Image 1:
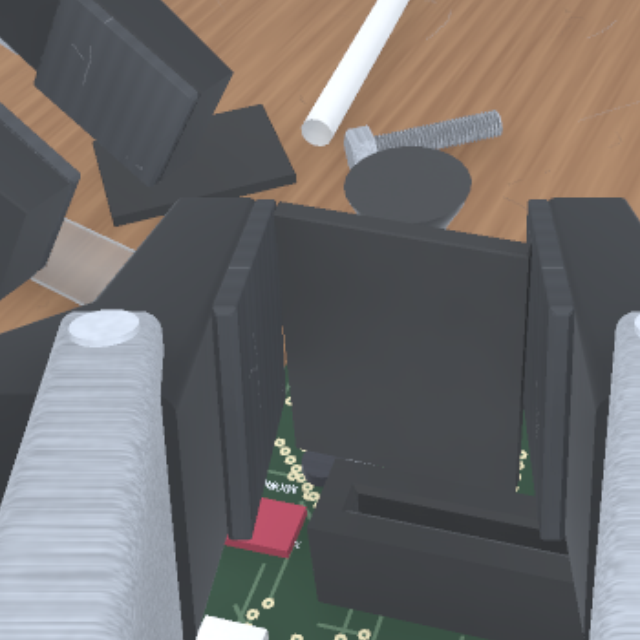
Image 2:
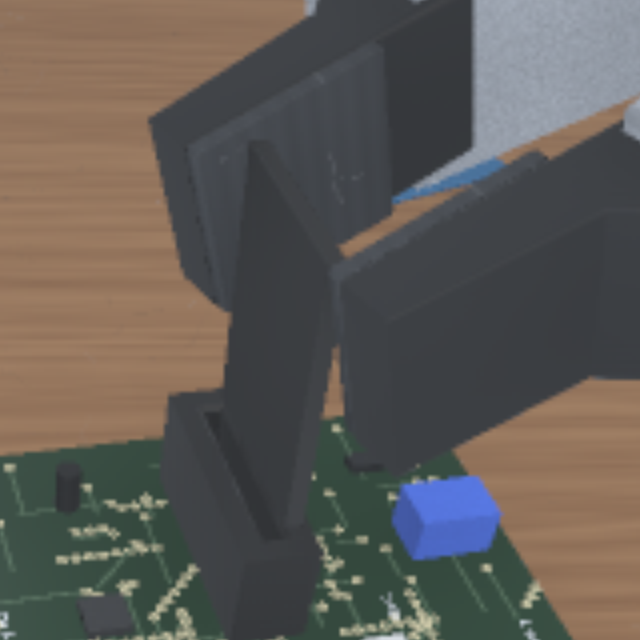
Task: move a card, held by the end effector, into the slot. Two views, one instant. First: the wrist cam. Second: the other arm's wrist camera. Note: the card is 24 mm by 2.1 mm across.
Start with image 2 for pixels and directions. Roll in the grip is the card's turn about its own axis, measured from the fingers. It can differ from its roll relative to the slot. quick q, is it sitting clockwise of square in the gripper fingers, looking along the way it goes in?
yes
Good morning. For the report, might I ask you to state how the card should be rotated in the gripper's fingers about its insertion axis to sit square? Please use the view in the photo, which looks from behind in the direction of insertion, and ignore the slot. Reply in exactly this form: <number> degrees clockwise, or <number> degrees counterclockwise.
15 degrees counterclockwise
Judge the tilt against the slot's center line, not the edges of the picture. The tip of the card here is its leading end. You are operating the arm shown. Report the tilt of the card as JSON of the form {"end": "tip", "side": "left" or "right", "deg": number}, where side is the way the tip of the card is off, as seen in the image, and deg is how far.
{"end": "tip", "side": "right", "deg": 2}
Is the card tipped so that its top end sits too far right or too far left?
left
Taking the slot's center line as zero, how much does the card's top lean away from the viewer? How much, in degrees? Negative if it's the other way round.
0
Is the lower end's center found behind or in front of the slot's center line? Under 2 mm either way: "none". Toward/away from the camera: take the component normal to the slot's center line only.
in front
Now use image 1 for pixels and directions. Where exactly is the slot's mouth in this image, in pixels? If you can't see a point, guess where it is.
(460, 519)
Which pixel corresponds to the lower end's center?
(406, 464)
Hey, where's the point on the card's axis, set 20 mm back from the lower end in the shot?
(402, 325)
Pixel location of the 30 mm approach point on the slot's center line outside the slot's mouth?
(456, 317)
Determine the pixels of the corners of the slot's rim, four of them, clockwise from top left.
(356, 489), (574, 532), (570, 551), (349, 506)
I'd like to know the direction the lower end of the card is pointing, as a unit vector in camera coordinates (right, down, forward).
[0.00, 0.80, 0.60]
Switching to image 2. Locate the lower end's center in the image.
(260, 459)
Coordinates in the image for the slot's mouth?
(242, 469)
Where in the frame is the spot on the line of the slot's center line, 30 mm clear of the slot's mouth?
(280, 245)
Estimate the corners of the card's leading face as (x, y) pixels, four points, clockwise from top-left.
(221, 398), (237, 396), (302, 525), (284, 528)
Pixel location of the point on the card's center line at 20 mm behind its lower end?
(281, 306)
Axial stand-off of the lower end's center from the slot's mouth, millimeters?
6.5 mm
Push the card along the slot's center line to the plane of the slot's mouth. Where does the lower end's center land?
(252, 502)
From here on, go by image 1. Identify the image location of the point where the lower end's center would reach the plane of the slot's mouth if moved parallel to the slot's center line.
(408, 503)
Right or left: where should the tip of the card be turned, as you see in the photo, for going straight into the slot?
right
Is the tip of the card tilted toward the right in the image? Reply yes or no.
no
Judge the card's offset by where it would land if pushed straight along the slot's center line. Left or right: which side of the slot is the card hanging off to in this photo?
left
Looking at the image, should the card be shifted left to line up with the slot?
No
